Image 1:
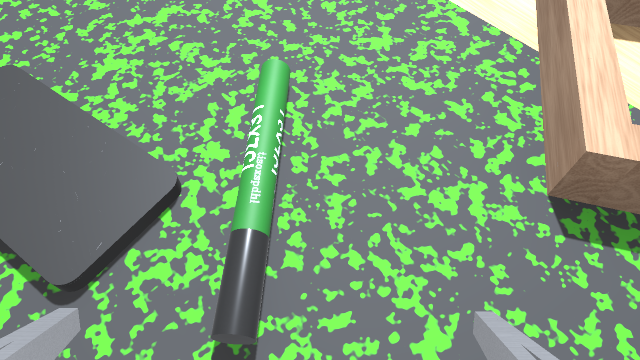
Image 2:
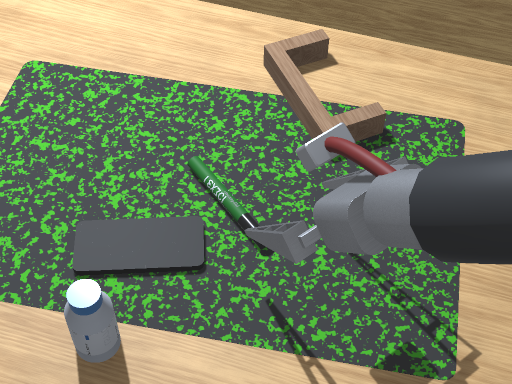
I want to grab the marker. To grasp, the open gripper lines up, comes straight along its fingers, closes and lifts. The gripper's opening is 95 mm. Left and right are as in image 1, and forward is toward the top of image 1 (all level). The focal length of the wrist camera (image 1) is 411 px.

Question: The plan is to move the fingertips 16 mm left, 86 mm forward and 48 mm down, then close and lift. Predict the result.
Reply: It's held firmly, and lifts cleanly.
